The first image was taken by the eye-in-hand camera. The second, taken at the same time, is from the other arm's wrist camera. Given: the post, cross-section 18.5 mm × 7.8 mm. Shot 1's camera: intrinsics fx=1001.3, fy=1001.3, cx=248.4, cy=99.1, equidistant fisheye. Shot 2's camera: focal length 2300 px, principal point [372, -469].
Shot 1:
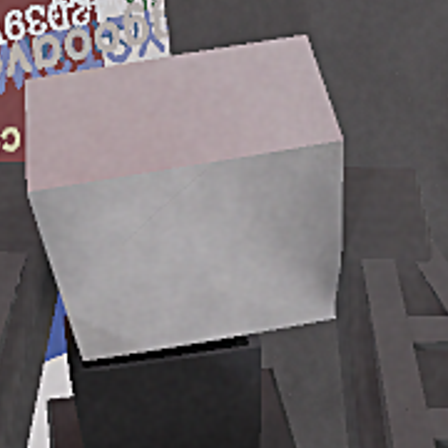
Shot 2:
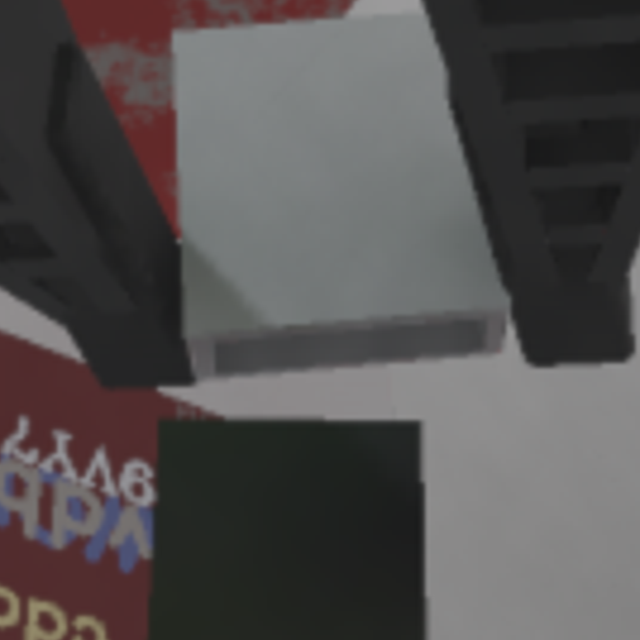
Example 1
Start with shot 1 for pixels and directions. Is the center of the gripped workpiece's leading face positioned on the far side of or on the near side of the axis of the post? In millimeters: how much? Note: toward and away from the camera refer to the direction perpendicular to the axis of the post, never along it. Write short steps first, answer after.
Shot 1: leading end at [202, 287], post at [160, 331]
Shot 2: leading end at [349, 347], post at [290, 438]
Let g be the gap along the axis, d the offset away from shot 1's camera, and s the offset to the right in shot 1
s ≈ 4.3 mm
In shot 1 it looks 3.7 mm out along the axis: 0.67 g + 0.74 d - 0.02 s = 3.7
In shot 2 it looks 6.2 mm out along the axis: 0.94 g - 0.33 d + 0.04 s = 6.2
Solving: g = 6.2 mm, d = -0.5 mm
Answer: 0.5 mm to the near side
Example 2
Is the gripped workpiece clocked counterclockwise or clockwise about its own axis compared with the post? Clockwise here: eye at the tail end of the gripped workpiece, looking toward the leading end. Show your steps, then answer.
Across its leading end, its midline runs from [79, 307] to [324, 265]
Matched to the post, that would run from [79, 311] to [323, 262]
So it's rolled about 2° clockwise
Answer: Clockwise
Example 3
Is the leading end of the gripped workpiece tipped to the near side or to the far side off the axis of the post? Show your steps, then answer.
If it were straight, the gripped workpiece would be seen about 45° from end-on
It's seen about 37° from end-on
Its tail end leans 45 - 37 = 8° to the near side, so its leading end points to the far side
Answer: Far side
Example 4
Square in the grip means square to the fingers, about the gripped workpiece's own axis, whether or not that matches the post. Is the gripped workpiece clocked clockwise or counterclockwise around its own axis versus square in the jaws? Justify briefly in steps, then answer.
Across its leading end, its midline runs from [79, 307] to [324, 265]
Square in the fingers, that would run from [79, 289] to [327, 283]
So it's rolled about 10° counterclockwise
Answer: Counterclockwise
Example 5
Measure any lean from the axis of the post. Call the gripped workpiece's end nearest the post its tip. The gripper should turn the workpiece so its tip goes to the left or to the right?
So the tip goes to the left.
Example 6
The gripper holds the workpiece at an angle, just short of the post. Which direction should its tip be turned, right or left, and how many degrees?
Left, 4 degrees
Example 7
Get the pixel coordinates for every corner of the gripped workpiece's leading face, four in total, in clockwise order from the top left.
[75, 255], [310, 216], [340, 319], [83, 362]
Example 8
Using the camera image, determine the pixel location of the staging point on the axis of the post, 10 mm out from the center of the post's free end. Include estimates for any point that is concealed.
[153, 257]
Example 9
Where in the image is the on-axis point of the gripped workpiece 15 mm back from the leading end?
[185, 177]
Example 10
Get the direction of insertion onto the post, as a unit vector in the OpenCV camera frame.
[0.00, 0.82, 0.57]
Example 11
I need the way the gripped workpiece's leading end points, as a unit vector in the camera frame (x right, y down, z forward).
[0.06, 0.73, 0.68]
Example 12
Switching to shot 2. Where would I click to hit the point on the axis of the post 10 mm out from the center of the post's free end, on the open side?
[292, 302]
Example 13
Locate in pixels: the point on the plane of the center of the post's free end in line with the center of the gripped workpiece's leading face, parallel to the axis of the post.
[349, 434]
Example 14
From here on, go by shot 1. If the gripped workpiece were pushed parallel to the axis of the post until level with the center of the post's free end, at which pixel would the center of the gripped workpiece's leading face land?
[204, 332]
